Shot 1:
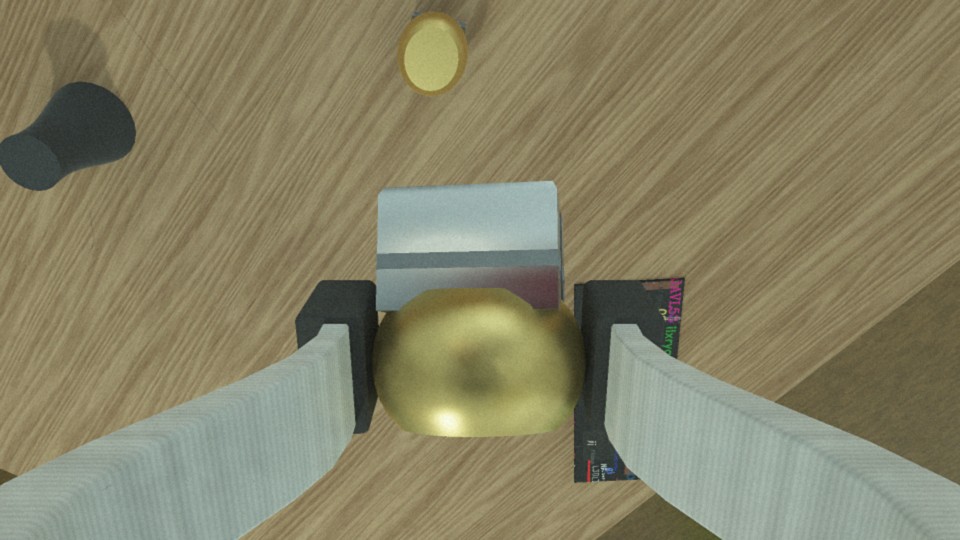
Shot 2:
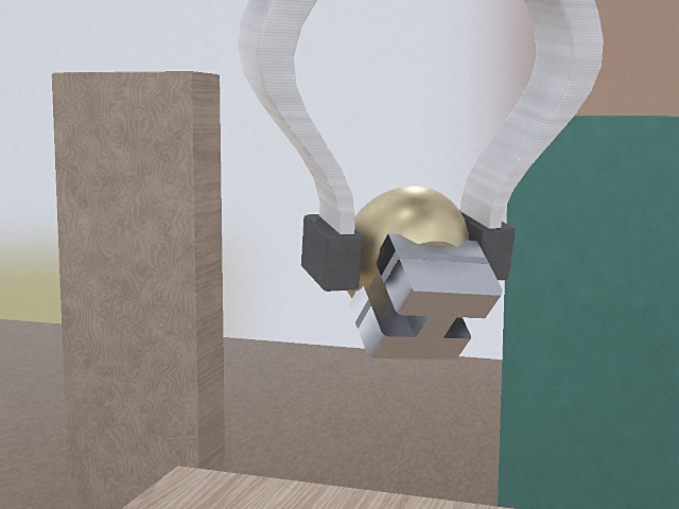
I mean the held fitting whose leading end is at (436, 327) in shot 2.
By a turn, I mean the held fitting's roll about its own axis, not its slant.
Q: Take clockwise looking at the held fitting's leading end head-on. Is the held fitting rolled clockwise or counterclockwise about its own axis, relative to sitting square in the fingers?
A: clockwise
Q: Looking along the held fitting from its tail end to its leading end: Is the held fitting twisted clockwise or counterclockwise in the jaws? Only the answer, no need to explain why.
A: counterclockwise
